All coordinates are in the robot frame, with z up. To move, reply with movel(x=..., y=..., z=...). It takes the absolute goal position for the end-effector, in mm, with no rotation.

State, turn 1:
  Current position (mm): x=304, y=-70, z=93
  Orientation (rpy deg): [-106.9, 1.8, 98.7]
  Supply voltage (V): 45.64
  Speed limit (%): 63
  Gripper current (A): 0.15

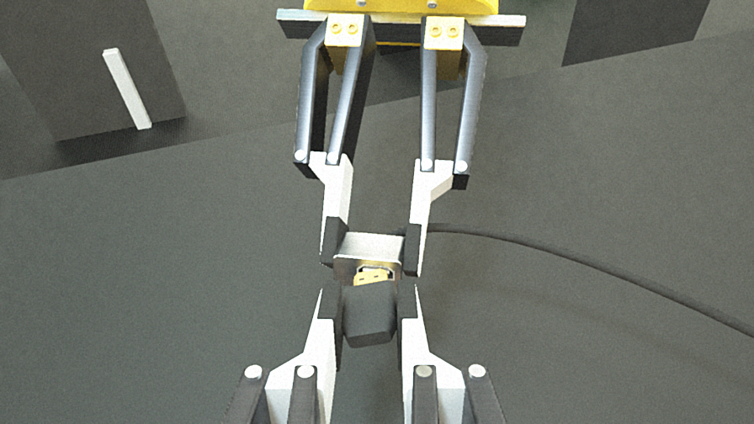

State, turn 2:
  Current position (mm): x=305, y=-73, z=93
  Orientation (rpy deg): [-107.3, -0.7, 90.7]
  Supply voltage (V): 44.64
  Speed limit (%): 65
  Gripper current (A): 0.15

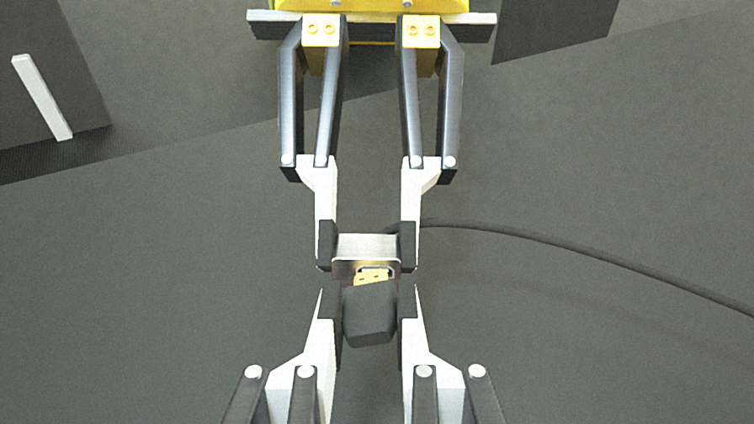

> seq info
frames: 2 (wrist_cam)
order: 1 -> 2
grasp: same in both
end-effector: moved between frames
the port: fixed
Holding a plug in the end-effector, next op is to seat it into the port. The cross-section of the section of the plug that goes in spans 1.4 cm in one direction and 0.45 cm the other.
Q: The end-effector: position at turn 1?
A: x=304, y=-70, z=93
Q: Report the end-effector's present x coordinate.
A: 305
